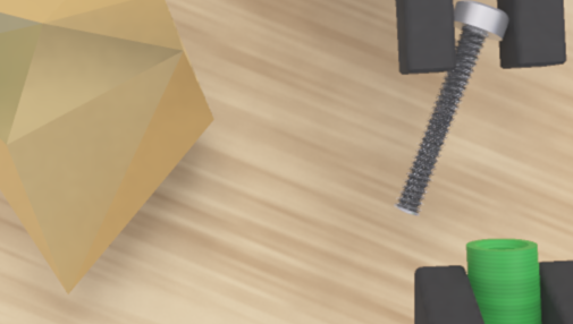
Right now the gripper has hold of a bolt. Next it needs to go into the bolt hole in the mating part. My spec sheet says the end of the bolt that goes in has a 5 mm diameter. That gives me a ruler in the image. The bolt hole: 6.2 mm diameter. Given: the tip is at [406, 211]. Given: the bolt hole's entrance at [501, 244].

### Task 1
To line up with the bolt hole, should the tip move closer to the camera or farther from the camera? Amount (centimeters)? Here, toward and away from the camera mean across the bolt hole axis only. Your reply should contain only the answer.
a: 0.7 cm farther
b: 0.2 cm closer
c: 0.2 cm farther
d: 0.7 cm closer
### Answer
d

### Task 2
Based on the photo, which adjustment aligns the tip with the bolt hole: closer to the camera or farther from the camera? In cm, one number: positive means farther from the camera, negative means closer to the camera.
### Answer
-0.7

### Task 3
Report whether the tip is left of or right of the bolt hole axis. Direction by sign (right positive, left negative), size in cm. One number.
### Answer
-1.5

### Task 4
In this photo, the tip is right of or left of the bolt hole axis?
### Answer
Left
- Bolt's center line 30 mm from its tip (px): [467, 50]
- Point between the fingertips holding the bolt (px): [479, 69]
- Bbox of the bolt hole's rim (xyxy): [481, 240, 521, 248]
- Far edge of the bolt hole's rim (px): [500, 240]
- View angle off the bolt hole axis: 79°
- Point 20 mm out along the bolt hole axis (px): [495, 120]
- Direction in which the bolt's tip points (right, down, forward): [-0.35, 0.94, 0.03]
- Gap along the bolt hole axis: 0.5 cm
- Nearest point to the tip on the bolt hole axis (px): [499, 216]
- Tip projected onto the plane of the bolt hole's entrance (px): [407, 237]
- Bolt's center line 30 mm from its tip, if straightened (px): [397, 39]
